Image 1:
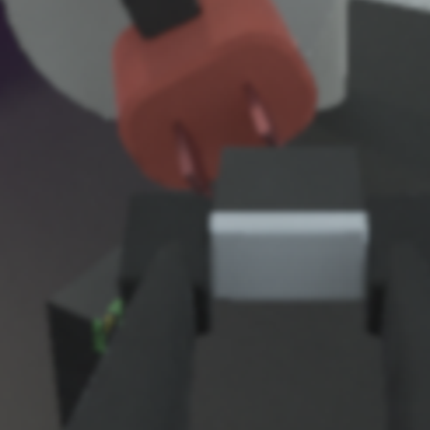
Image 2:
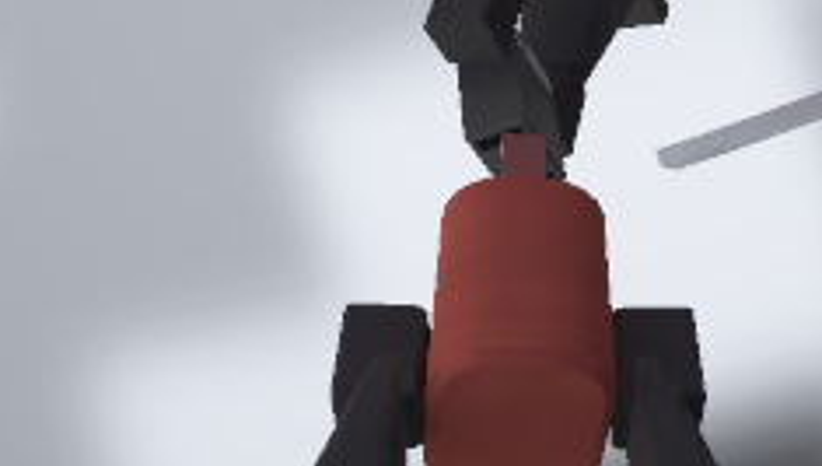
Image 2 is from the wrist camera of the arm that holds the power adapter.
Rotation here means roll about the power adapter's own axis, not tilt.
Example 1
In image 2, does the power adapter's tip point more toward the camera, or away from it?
Away
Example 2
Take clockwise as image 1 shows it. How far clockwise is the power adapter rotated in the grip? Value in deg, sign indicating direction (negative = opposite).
-4
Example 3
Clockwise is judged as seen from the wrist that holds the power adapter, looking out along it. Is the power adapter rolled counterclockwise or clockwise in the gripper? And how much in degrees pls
4° clockwise
